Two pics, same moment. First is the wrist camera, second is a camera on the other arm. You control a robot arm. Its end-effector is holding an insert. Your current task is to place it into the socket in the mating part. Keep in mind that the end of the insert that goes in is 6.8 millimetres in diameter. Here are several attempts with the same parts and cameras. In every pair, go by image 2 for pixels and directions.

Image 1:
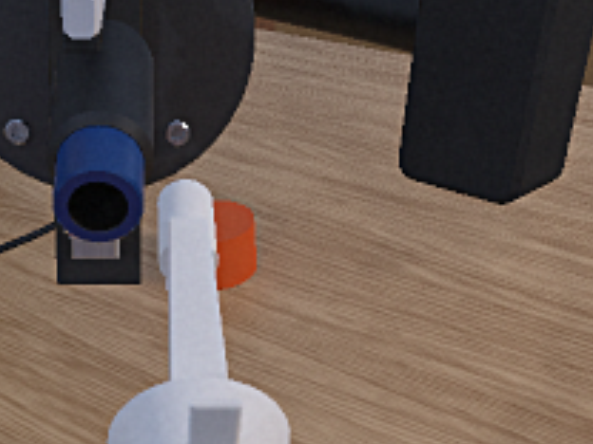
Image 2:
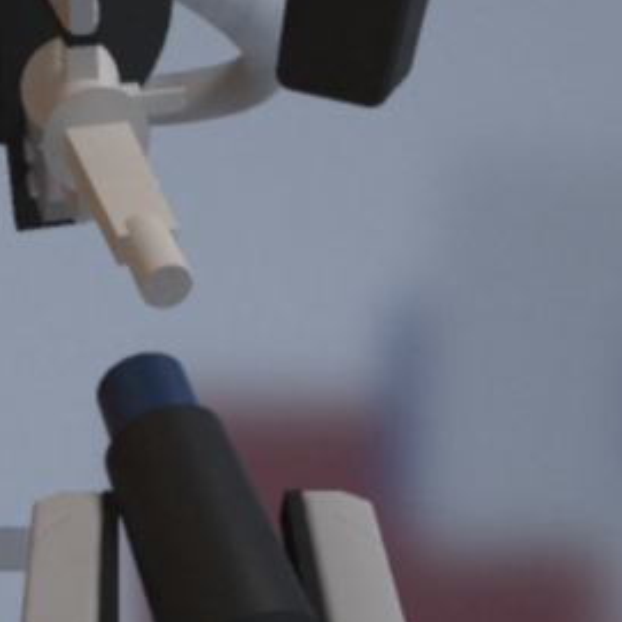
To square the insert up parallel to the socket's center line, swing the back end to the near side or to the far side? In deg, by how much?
0°

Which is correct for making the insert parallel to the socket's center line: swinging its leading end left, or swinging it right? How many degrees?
0°

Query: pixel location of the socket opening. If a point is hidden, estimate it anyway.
(141, 386)

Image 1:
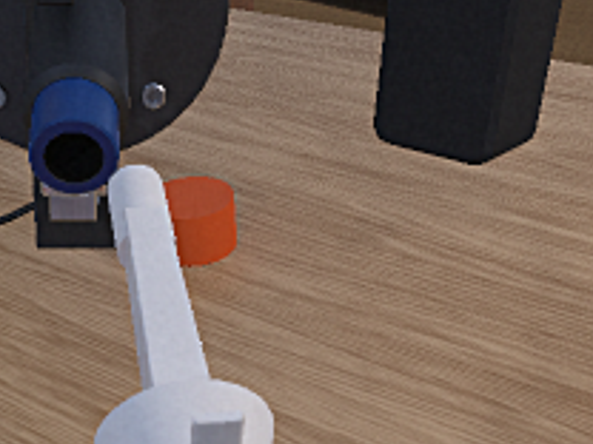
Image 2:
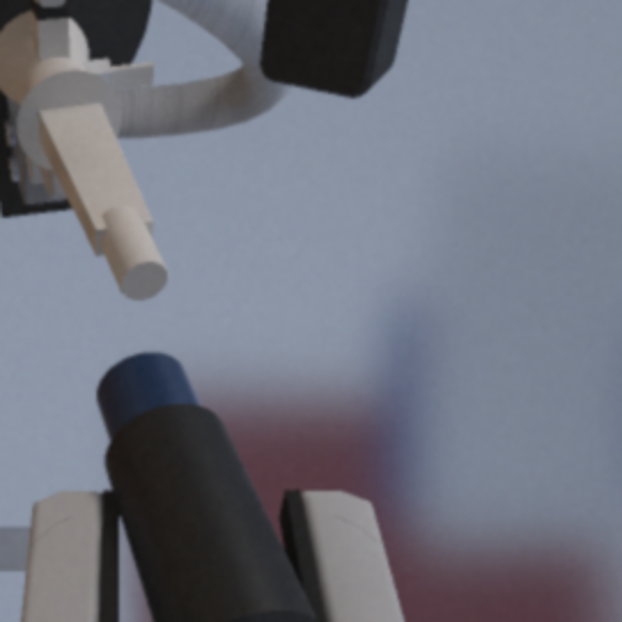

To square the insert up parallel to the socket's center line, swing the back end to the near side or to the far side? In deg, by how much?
6° to the far side

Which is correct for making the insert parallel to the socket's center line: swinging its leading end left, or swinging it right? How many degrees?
1° left

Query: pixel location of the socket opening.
(141, 386)

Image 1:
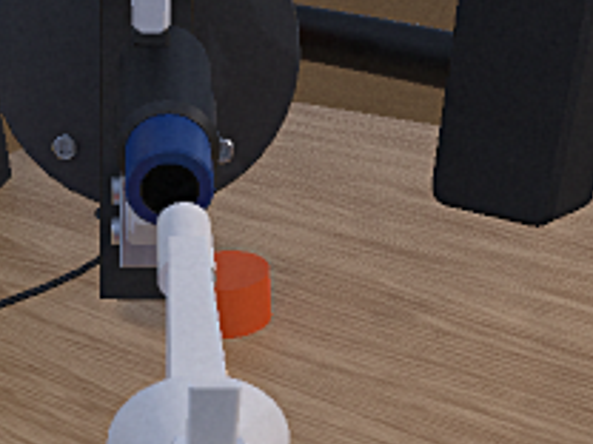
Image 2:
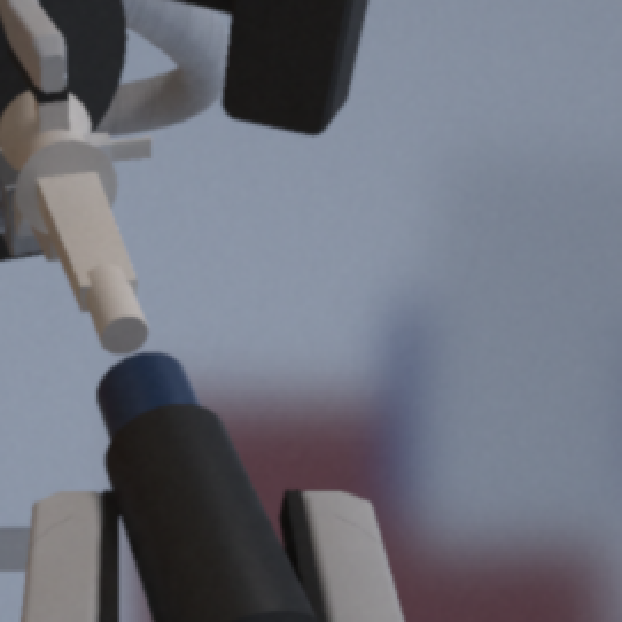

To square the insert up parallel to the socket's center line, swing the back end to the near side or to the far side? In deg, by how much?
0°

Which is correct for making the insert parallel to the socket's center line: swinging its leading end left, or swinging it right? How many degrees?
0°

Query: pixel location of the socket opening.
(141, 386)

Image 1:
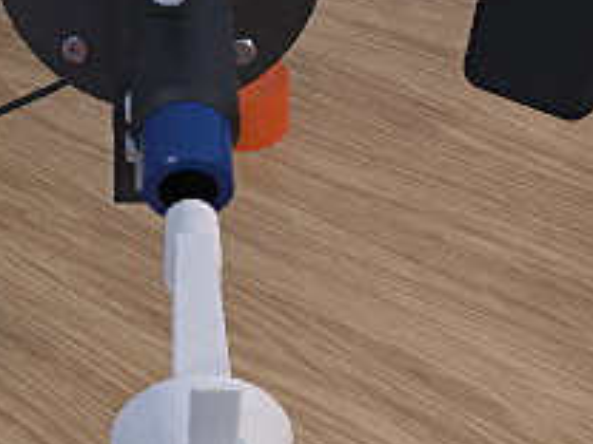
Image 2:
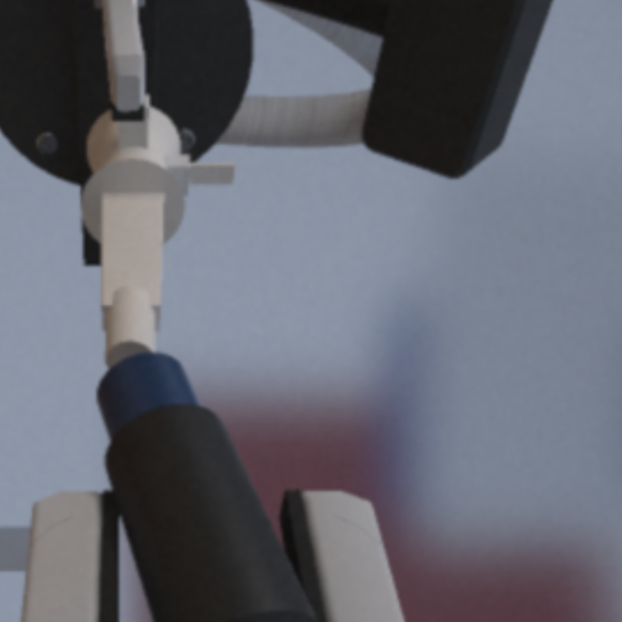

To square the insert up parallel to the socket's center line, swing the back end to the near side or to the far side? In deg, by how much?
5° to the near side

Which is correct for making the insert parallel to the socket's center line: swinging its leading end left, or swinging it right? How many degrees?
14° right

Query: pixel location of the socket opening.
(141, 386)

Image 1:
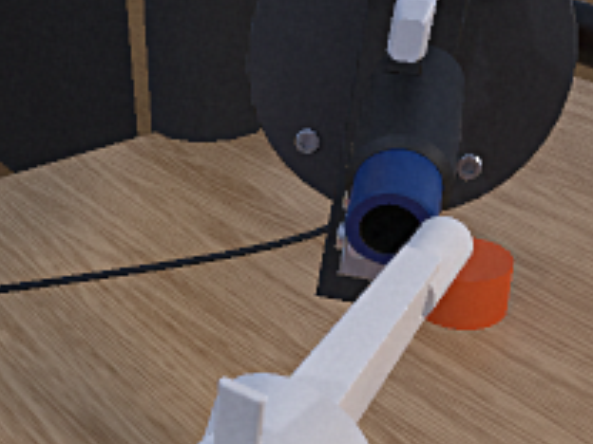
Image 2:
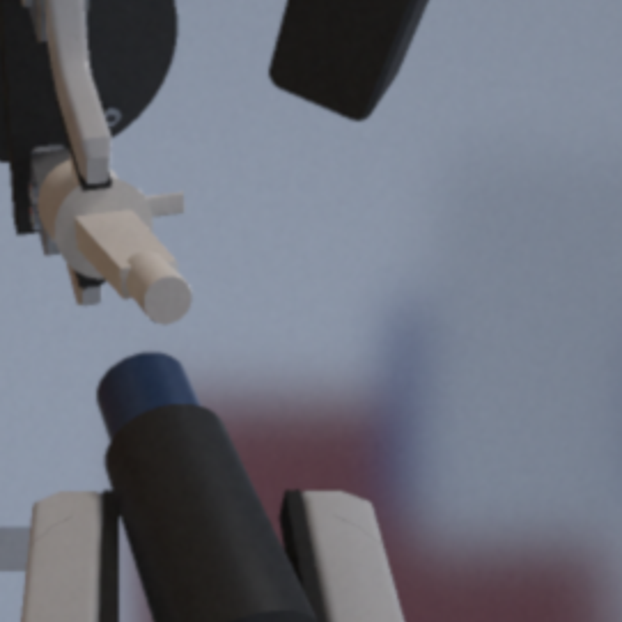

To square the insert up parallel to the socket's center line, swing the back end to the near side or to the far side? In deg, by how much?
17° to the near side

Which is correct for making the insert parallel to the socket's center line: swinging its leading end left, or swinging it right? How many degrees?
6° left

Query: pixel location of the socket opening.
(141, 386)

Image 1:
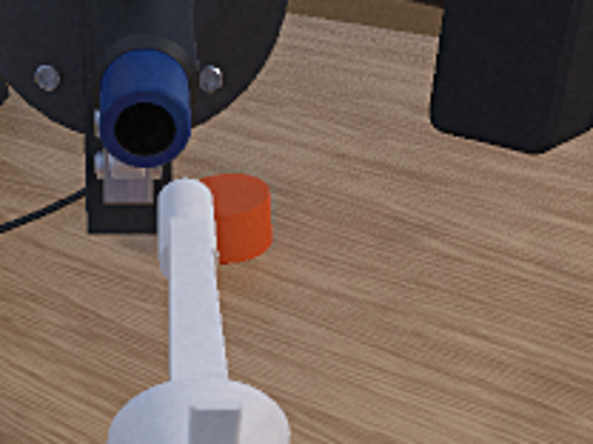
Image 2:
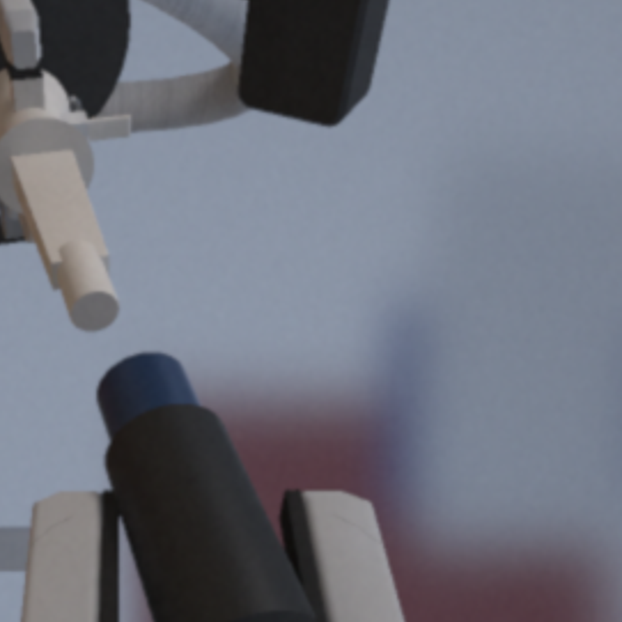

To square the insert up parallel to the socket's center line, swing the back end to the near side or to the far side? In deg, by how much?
0°

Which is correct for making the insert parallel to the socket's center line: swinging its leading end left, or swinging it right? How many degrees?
0°

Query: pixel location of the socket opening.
(141, 386)
